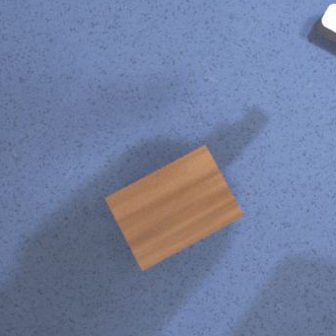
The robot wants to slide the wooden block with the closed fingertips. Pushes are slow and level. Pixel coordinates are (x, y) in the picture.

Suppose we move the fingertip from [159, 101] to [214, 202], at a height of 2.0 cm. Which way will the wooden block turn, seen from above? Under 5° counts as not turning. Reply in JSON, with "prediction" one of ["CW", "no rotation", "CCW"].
{"prediction": "CW"}
